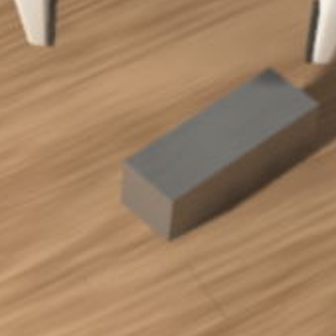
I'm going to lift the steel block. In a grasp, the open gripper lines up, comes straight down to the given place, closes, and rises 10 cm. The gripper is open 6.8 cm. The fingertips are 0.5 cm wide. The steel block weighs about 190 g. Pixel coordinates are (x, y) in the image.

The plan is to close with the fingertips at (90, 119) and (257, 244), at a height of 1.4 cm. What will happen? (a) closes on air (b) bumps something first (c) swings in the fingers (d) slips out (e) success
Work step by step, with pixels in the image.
Way in: clear.
The fingers overlap it by 0.4 cm from their tips.
Width at the pads: 2.0 cm
Once gripped, the pads press on it head-on.
Weight: about 190 g
Center of mass: (220, 152), 2.3 cm horizontally from the middle of where it's gripped
The pads can hold that.
Answer: e
